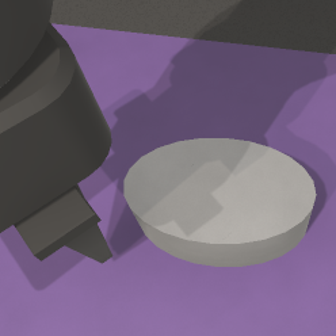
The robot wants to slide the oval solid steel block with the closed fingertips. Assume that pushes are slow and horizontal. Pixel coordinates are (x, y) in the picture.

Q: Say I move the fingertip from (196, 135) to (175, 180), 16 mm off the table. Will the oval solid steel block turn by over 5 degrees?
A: Yes
